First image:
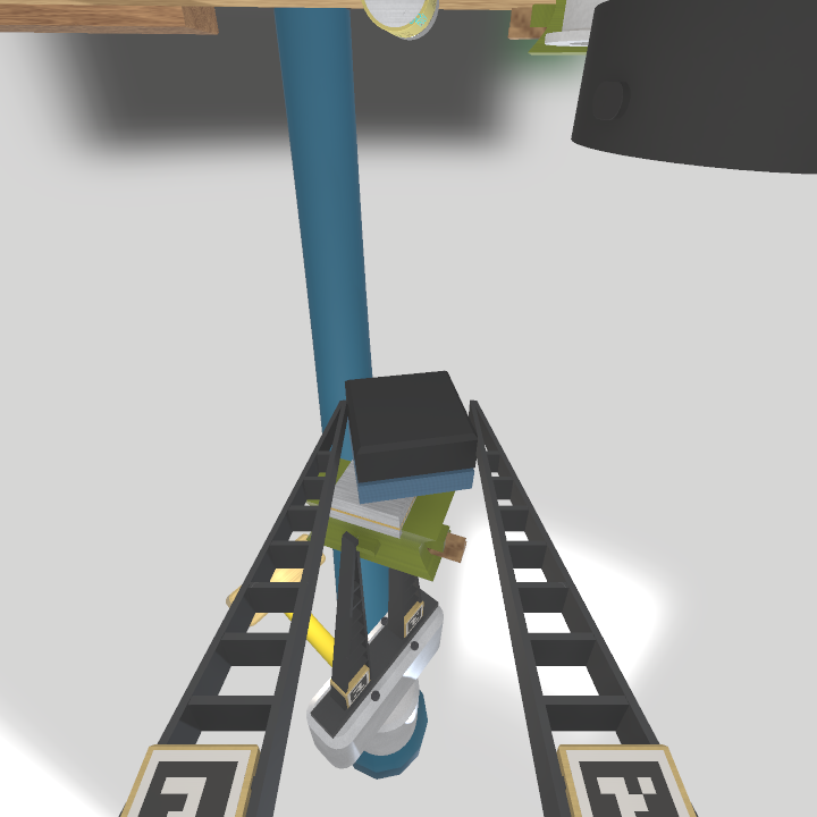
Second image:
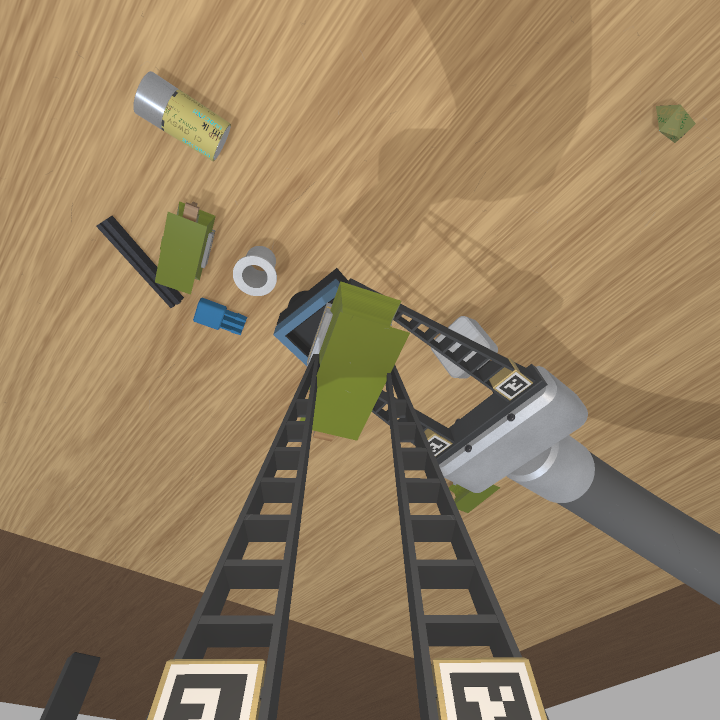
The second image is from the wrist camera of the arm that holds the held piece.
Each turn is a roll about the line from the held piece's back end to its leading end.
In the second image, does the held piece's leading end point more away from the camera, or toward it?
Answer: away
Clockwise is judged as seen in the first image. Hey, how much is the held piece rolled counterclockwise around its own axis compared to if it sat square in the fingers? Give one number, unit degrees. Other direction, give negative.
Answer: 19
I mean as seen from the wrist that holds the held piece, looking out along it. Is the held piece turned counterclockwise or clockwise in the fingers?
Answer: clockwise
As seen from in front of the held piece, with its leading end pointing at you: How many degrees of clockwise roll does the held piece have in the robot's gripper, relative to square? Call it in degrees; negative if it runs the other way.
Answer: -19
